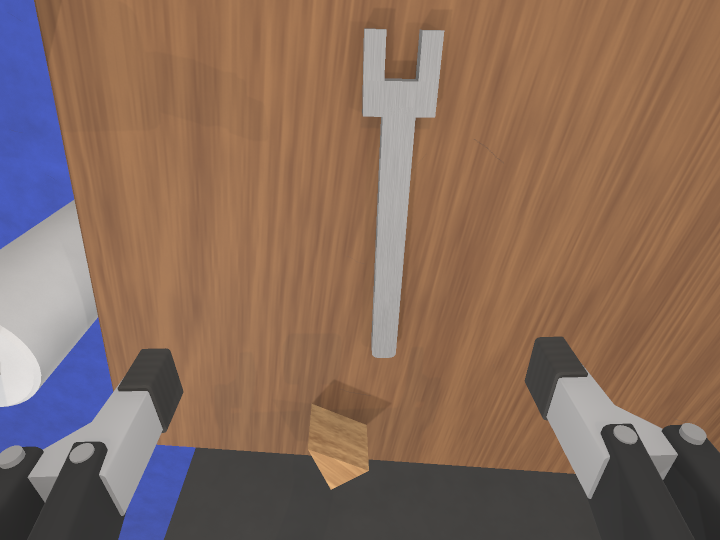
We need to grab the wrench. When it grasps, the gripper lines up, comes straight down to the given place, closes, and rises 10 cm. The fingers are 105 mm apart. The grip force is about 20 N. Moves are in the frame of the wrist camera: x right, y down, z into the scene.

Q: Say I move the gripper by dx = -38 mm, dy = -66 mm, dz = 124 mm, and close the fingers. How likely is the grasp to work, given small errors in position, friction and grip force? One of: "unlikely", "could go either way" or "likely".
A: unlikely

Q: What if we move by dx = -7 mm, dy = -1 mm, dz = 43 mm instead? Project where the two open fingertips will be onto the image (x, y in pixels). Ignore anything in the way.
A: [206, 342] and [468, 334]

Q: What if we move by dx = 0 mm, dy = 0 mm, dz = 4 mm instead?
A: [183, 367] and [523, 357]
